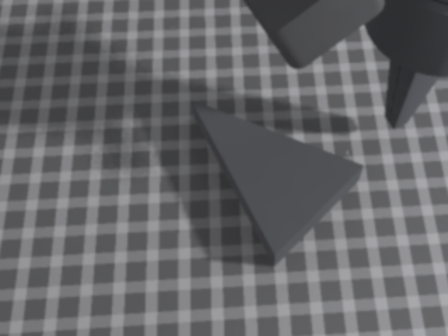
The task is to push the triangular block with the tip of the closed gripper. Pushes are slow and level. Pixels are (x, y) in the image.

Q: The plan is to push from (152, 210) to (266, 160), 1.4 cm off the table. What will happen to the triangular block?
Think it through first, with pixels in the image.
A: In the image, it goes mostly right.
The center of mass is at (274, 177).
The push's line passes above the center of mass.
Pushing right, above the center of mass, turns it clockwise.
Answer: It slides, and turns clockwise by about 15° (seen from above).
